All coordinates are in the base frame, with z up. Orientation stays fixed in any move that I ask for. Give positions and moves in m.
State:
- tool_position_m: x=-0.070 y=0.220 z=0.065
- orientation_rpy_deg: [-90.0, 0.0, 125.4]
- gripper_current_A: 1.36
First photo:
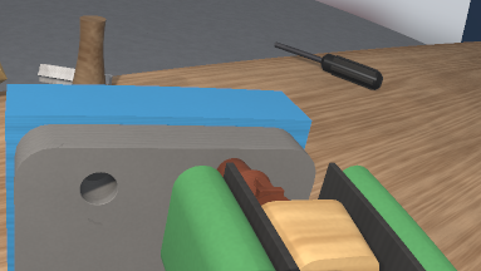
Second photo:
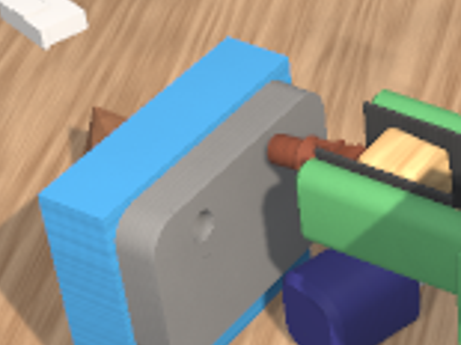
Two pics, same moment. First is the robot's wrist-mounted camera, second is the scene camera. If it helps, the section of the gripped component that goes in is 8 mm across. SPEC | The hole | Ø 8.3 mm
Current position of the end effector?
x=-0.070 y=0.220 z=0.065

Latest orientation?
[-90.0, 0.0, 125.4]
